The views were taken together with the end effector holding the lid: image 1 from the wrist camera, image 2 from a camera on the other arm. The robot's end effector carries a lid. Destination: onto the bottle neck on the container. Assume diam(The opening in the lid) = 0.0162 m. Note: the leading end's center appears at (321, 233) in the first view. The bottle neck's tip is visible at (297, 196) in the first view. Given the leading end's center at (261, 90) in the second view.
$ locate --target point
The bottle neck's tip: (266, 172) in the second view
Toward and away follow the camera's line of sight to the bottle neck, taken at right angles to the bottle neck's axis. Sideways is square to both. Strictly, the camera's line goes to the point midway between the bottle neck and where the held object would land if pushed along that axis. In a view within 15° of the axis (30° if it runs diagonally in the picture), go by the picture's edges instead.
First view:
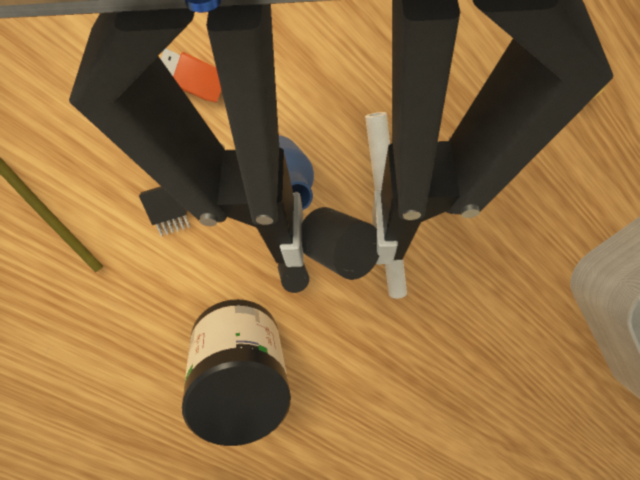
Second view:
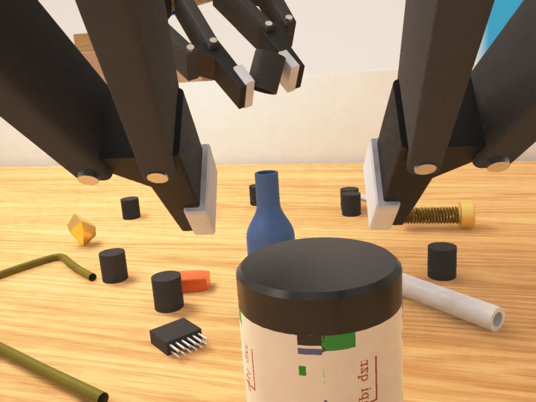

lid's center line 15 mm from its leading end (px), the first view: (346, 245)
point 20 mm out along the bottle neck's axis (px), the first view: (304, 210)
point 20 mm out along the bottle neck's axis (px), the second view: (264, 139)
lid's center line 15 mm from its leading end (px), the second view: (267, 65)
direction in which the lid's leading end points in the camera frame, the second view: [-0.26, 0.97, 0.05]
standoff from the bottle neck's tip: 49.5 mm
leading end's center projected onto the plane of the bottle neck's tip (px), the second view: (266, 171)
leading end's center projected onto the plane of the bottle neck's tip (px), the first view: (299, 194)

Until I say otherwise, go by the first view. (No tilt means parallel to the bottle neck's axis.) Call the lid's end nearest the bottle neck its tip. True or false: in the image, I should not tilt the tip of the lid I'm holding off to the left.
True

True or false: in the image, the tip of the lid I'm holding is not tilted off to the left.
False

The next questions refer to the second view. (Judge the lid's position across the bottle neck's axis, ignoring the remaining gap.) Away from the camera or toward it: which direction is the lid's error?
Away from the camera.

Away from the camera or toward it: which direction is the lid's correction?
Toward the camera.
